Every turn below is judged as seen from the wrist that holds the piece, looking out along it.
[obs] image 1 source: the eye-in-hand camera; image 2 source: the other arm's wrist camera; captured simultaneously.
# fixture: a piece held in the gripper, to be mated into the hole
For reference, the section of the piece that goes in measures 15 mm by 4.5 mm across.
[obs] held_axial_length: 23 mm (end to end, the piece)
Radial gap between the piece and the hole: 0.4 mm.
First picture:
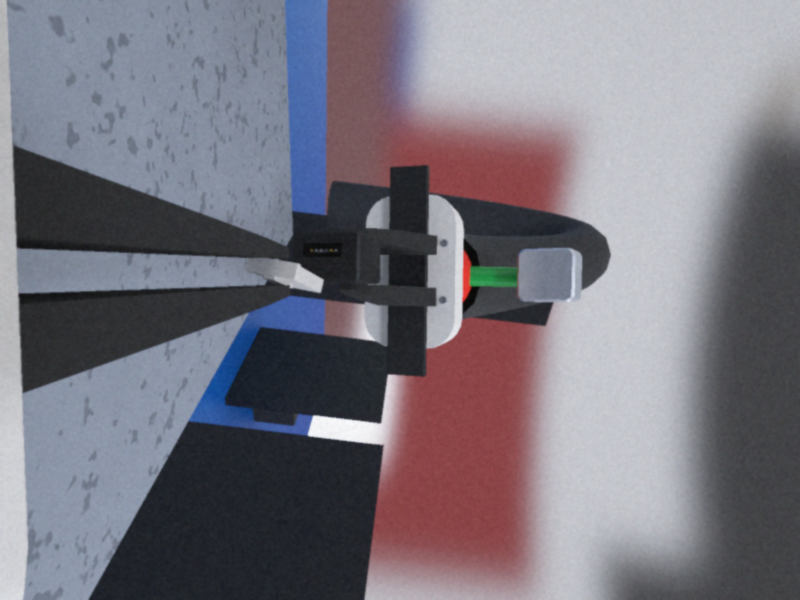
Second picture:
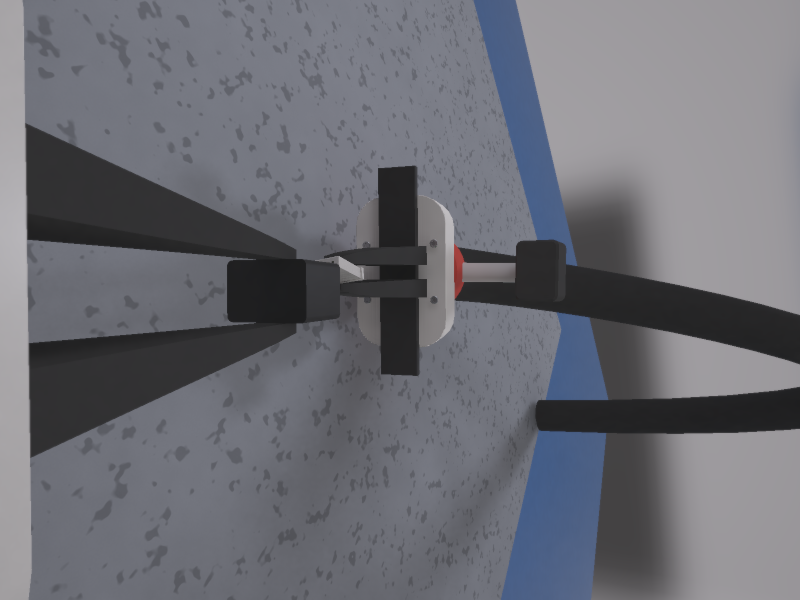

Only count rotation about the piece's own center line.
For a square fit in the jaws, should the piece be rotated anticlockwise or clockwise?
anticlockwise
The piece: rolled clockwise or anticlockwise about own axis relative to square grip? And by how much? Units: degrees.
clockwise, 9°
